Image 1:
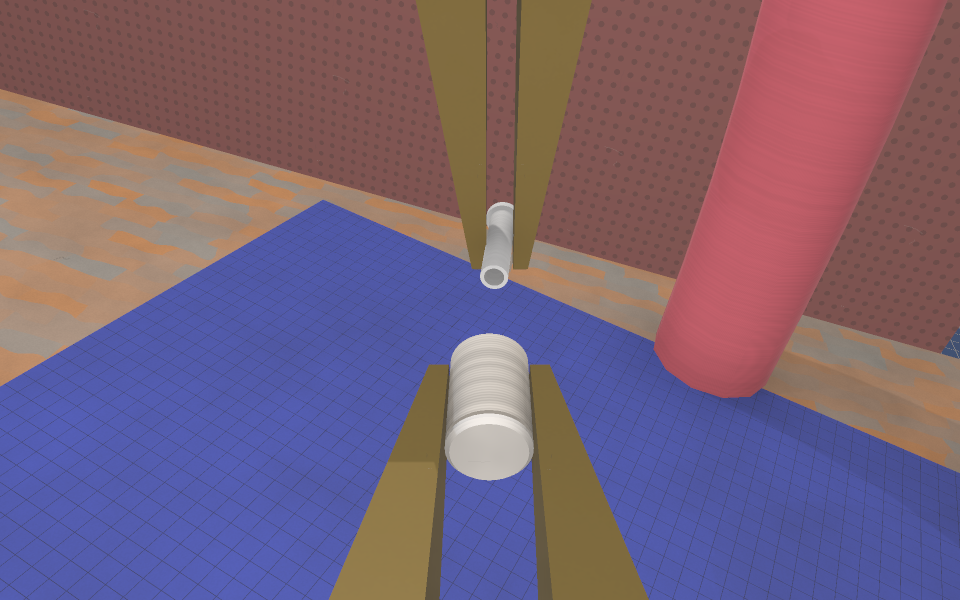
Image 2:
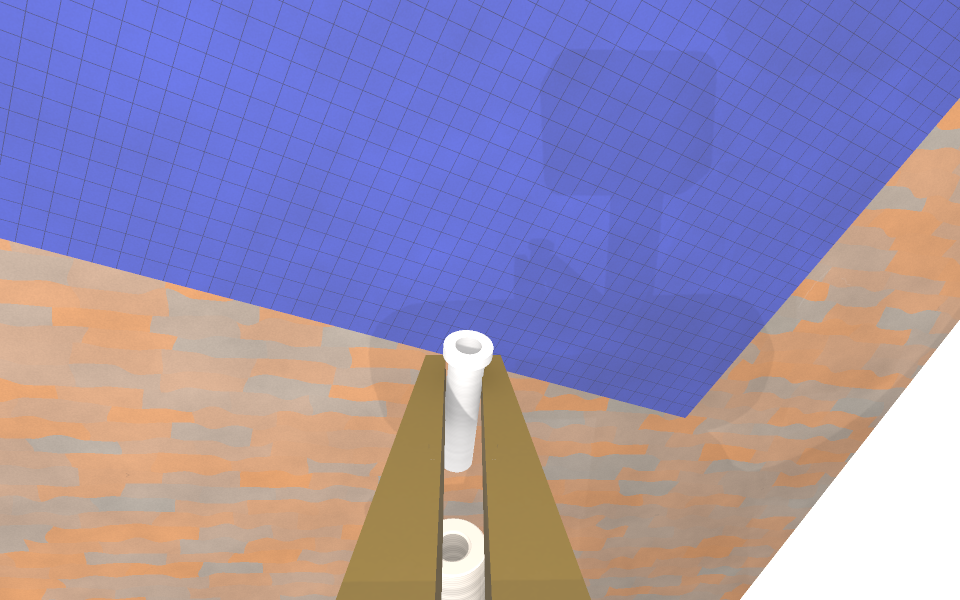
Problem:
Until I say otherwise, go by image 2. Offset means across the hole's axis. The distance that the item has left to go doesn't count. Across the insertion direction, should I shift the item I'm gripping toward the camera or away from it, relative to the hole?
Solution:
I should shift it away from the camera.
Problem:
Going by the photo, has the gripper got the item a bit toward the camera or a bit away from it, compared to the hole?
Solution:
A bit toward the camera, 1.2 mm.
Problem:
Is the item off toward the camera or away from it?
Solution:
toward
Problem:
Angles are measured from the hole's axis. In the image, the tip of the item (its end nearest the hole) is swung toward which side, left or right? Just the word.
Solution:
left
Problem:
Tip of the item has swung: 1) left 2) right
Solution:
1
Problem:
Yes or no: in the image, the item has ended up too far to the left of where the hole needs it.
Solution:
No
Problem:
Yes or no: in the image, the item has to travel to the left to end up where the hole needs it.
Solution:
Yes
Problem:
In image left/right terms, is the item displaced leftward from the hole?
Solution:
No
